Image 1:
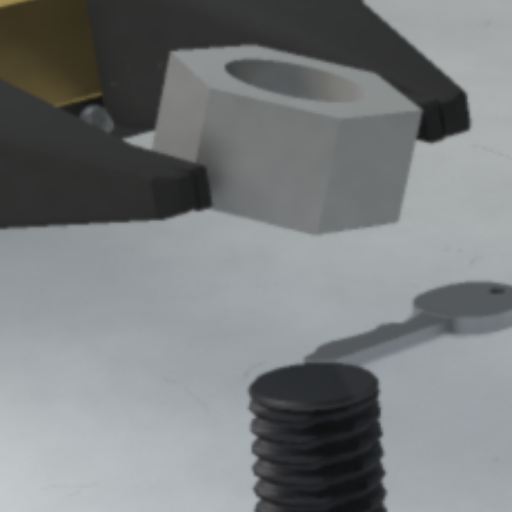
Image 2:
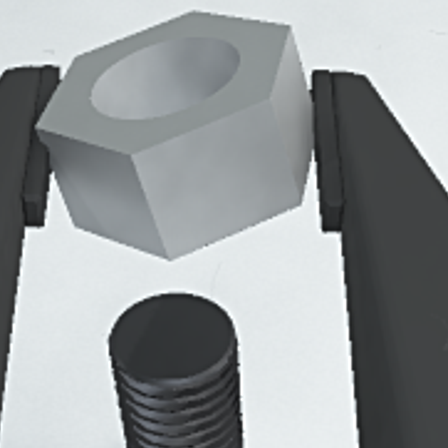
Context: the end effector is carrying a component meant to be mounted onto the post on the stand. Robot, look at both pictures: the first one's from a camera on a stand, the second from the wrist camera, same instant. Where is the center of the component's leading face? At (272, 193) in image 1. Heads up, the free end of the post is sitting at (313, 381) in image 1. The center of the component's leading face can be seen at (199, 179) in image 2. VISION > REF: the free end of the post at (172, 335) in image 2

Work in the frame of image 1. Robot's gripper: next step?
Tilt the component's upper end 15° left, pivoting on its lower end. Move the component 3 mm right and 4 mm farther from the camera. Then slide it straight on.
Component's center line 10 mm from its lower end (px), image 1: (289, 110)
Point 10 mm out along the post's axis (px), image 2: (165, 279)
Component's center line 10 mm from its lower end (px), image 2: (174, 104)
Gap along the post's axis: 24 mm
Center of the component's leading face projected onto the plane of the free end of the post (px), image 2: (211, 323)
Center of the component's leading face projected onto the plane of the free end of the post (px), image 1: (285, 394)
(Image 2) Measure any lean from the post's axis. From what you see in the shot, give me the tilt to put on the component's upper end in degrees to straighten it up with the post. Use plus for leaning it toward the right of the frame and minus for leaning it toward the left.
11°
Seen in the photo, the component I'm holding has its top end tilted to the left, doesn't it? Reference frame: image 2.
Yes
